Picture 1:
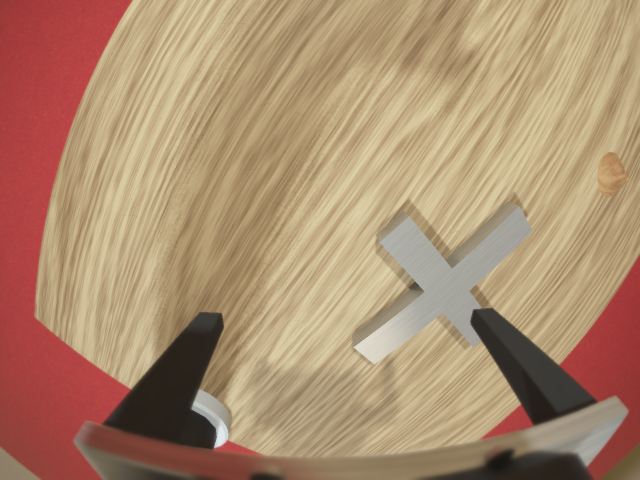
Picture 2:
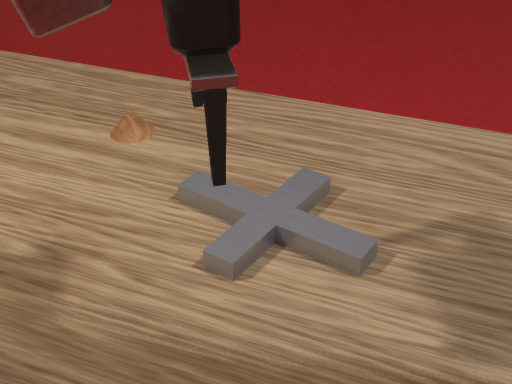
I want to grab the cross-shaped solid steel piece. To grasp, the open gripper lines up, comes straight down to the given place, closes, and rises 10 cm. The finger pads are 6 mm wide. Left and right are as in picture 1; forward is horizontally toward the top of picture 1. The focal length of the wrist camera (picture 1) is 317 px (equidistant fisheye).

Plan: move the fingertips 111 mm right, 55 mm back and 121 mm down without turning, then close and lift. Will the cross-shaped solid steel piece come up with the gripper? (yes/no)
no

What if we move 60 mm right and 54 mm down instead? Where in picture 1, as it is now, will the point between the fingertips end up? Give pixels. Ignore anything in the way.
(461, 254)

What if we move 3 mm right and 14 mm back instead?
(359, 355)

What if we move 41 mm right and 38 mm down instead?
(438, 268)

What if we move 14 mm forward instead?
(354, 280)
